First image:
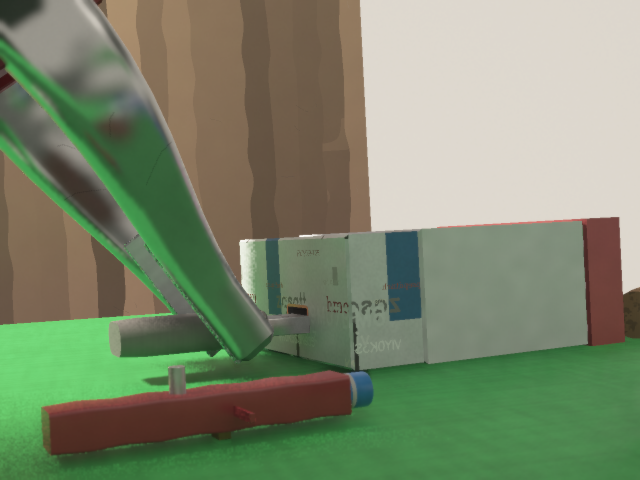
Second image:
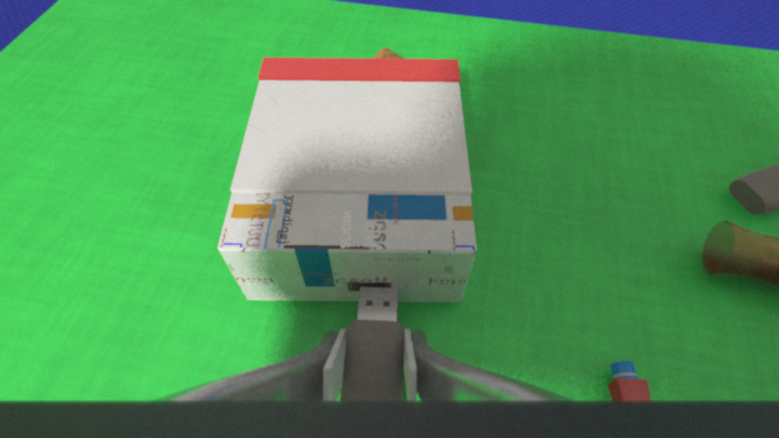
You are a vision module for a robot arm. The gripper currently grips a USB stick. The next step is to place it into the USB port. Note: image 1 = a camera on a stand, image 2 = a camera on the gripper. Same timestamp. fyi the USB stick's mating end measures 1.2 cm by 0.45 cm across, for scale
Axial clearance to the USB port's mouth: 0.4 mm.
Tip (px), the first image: (301, 323)
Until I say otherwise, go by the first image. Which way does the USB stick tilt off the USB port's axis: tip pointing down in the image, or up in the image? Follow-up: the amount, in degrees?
Down, 0.4°
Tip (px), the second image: (379, 290)
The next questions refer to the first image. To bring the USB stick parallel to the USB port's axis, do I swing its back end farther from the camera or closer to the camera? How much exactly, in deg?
Closer, 2.5°
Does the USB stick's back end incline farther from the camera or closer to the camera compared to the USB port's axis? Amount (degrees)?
Farther, 2.5°
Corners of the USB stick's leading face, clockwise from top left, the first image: (292, 313), (309, 315), (310, 333), (293, 329)
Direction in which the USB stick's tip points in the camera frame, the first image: [0.92, -0.05, 0.39]
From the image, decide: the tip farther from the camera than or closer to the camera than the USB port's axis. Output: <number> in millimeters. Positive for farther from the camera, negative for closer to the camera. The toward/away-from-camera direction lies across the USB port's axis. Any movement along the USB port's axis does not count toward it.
-2.9
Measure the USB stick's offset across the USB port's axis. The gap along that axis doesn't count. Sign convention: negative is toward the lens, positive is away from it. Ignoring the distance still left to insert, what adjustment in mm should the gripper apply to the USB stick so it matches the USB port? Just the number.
2.9
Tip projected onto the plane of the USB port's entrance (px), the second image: (379, 289)
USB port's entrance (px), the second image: (369, 286)
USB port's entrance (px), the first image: (297, 316)
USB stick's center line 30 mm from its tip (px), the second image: (372, 386)
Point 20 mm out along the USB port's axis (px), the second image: (367, 348)
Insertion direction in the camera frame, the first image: [0.90, -0.05, 0.44]
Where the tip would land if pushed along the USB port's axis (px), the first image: (302, 322)
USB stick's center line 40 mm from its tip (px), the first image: (153, 335)
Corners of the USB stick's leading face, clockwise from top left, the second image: (360, 286), (398, 287), (398, 294), (360, 292)
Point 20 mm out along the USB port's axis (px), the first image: (228, 322)
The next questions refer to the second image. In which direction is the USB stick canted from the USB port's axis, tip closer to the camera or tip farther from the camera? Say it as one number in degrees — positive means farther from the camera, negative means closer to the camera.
+0.1
